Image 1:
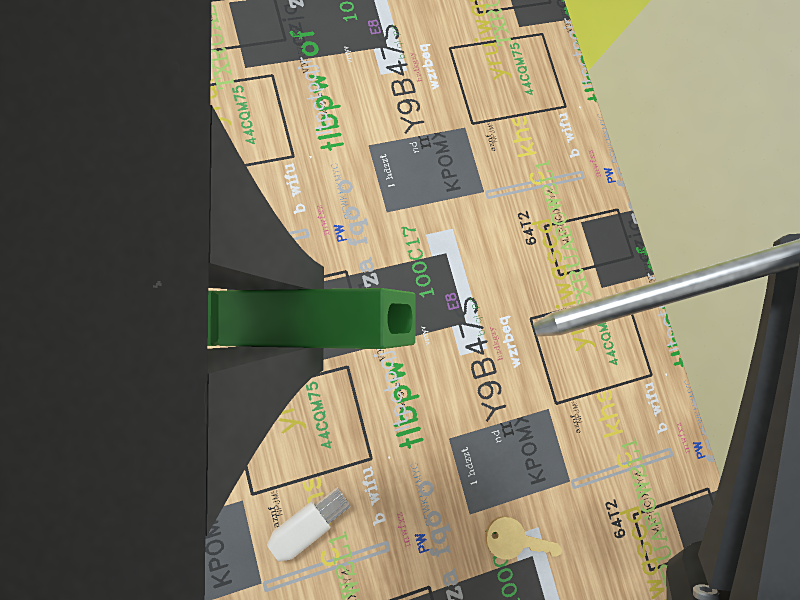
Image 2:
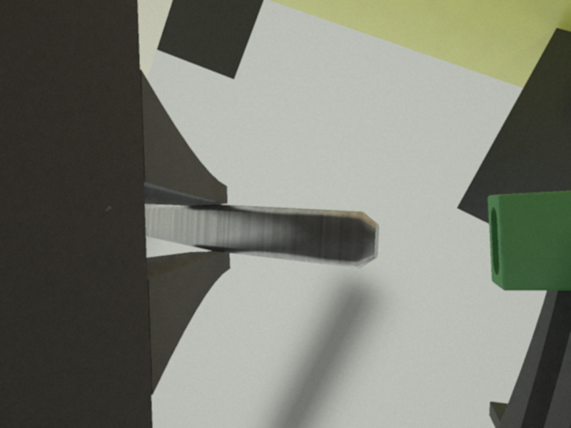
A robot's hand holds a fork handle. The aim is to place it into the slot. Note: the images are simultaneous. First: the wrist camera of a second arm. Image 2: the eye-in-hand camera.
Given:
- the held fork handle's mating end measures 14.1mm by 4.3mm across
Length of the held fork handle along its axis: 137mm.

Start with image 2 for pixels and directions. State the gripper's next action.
Tilt the fork handle's back end 6 degrees down in the image and 17 degrees closer to the camera, pivoting on its leading end. Turn it 2 degrees clockwise, as seen from its back end. Shift the fork handle 0.8 mm down in the image and 2.1 mm farther from the camera. Then push it straight in.
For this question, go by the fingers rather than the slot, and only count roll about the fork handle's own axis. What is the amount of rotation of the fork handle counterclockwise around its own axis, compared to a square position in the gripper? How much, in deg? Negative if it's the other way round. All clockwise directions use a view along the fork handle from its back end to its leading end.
1
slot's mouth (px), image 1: (400, 318)
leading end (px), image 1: (535, 329)
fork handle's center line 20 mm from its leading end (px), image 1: (641, 298)
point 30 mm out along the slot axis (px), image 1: (552, 318)
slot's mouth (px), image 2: (494, 240)
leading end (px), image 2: (376, 241)
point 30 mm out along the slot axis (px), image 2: (363, 244)
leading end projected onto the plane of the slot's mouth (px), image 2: (496, 237)
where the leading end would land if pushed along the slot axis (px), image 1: (402, 328)
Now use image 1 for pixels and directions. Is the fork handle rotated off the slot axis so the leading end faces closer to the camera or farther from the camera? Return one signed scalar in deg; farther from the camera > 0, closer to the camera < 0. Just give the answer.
-5
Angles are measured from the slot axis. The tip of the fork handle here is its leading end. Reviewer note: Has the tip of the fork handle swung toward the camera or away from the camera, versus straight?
The tip has swung 5° toward the camera.
